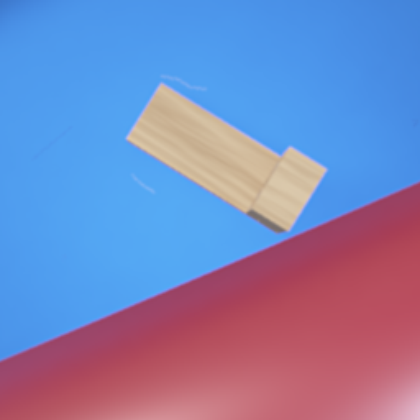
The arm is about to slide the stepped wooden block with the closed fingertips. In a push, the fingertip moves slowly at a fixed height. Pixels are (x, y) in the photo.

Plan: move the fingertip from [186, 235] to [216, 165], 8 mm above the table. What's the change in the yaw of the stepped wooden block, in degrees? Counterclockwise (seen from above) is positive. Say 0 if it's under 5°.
-25
